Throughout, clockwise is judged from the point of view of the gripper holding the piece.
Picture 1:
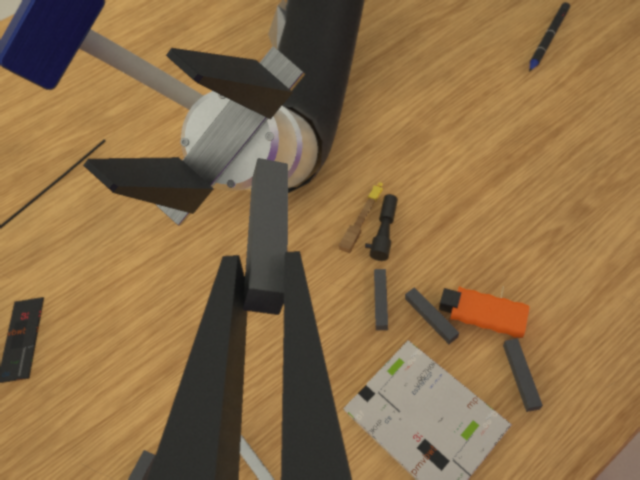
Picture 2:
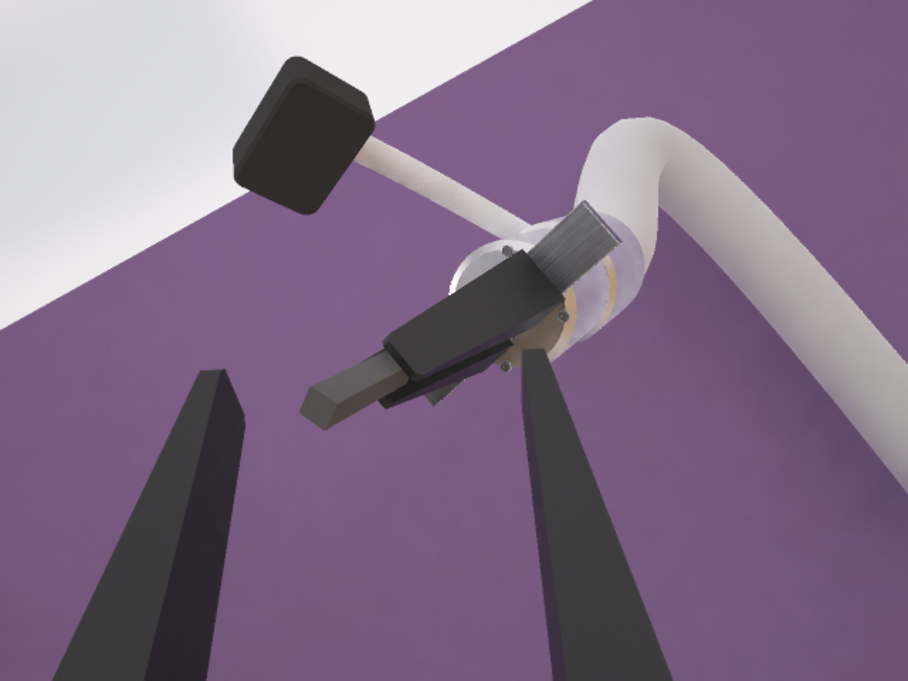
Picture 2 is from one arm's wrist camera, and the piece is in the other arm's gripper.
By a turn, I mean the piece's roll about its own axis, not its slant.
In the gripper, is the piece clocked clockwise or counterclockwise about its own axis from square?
clockwise

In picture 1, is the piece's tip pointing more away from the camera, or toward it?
away

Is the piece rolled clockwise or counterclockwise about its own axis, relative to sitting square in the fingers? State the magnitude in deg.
clockwise, 19°
